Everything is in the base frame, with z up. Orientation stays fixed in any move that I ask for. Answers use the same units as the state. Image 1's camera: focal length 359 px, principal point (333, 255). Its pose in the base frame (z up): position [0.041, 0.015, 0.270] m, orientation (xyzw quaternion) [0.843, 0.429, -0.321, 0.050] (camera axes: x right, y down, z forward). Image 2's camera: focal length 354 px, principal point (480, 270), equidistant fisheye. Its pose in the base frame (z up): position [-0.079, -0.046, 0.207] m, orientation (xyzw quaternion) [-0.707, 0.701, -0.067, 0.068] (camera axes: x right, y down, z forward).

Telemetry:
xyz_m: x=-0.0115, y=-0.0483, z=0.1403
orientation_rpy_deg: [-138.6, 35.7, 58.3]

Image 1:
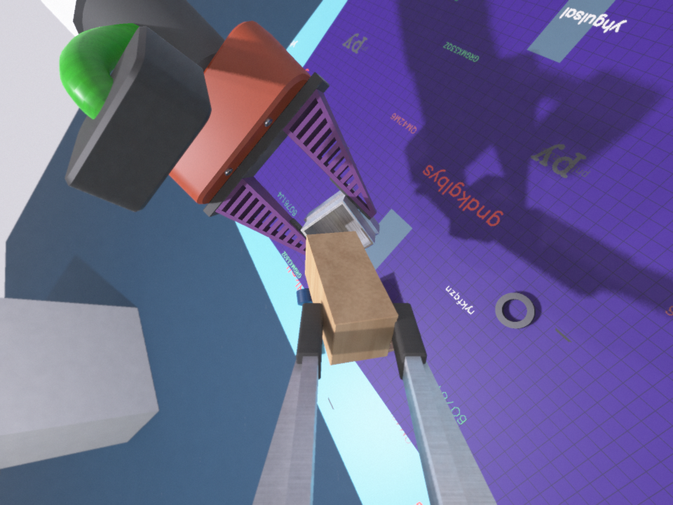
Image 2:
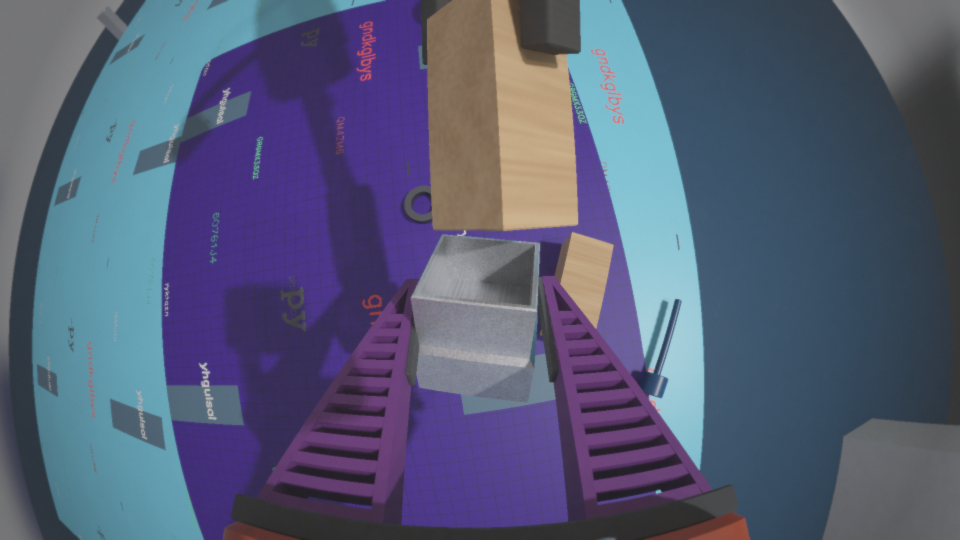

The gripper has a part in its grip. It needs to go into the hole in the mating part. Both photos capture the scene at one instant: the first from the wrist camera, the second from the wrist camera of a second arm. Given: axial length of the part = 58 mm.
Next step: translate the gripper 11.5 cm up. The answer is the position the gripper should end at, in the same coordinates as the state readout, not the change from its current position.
x=-0.0115, y=-0.0483, z=0.2553

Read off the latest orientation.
[-138.6, 35.7, 58.3]
